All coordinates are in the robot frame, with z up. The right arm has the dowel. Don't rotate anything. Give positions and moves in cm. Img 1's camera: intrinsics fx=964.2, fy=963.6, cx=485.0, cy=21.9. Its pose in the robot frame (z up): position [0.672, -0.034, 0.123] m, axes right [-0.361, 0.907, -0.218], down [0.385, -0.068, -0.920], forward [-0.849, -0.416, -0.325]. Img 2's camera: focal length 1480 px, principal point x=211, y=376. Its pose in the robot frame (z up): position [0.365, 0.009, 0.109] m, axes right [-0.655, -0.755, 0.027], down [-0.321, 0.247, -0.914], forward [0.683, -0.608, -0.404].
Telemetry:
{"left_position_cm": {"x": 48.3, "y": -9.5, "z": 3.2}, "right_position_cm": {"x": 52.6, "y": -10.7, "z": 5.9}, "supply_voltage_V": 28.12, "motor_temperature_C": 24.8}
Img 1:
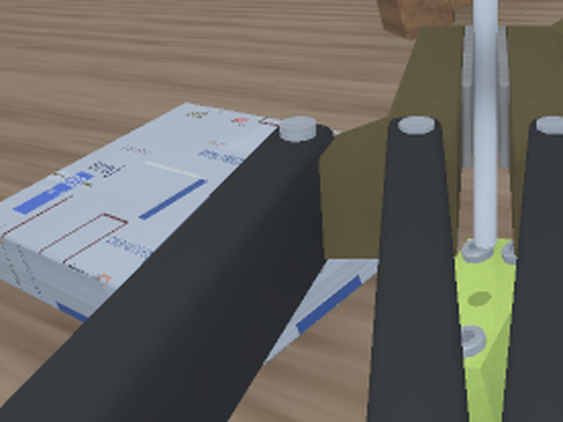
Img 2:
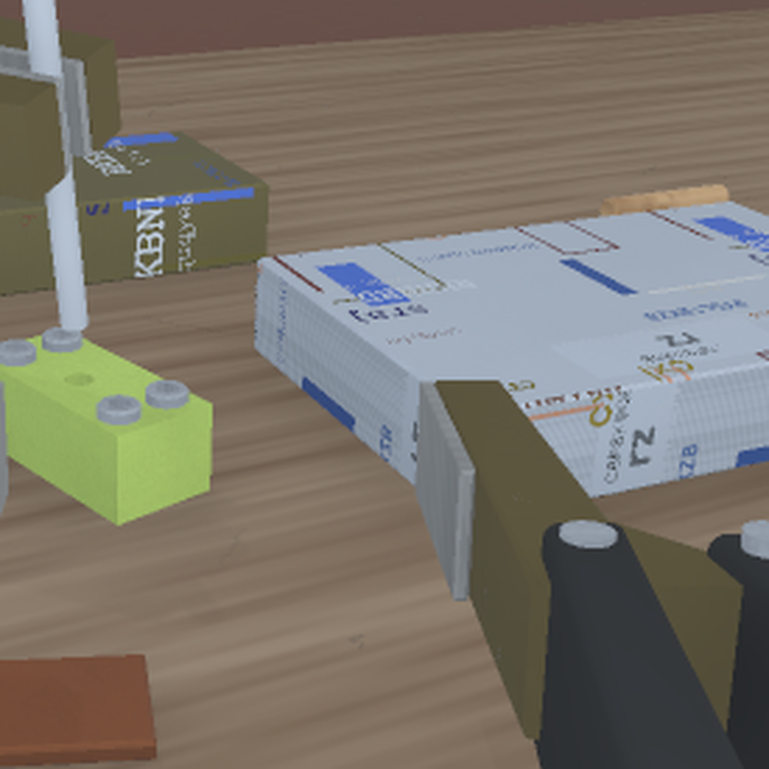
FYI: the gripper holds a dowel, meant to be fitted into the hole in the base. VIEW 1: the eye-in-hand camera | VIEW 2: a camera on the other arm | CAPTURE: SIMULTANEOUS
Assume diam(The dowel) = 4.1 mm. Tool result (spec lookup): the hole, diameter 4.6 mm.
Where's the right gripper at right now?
{"x": 52.6, "y": -10.7, "z": 5.9}
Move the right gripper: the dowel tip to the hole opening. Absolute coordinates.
{"x": 52.9, "y": -11.0, "z": 4.9}
